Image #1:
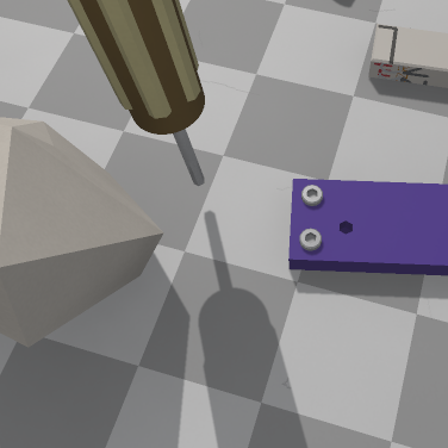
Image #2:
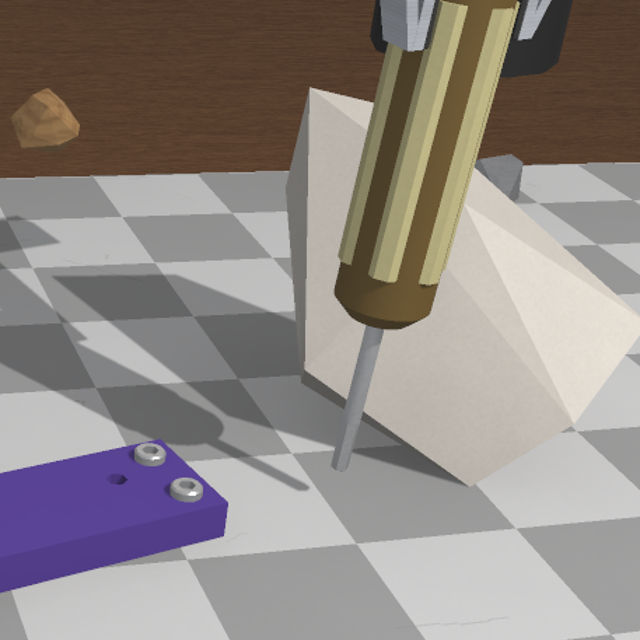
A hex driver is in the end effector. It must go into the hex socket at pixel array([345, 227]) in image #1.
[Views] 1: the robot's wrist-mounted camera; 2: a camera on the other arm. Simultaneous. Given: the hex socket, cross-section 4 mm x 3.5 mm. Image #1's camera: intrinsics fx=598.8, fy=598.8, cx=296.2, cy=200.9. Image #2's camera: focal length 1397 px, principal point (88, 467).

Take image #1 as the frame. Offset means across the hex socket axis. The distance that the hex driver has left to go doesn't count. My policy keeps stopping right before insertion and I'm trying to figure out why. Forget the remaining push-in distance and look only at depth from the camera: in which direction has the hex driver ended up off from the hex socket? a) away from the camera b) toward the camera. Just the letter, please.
a

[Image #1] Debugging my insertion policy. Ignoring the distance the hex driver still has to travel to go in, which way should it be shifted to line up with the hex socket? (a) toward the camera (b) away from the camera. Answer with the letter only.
a

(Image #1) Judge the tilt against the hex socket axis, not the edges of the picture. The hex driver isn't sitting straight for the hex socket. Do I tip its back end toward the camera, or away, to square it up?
Toward

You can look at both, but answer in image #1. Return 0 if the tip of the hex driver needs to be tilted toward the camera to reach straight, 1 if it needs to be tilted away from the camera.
1

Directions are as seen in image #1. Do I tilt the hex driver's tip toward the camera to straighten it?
No.

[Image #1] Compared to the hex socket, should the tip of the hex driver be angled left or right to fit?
Left.

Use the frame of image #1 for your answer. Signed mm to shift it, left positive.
-38 mm

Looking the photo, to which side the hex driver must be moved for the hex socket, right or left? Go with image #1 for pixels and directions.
Right
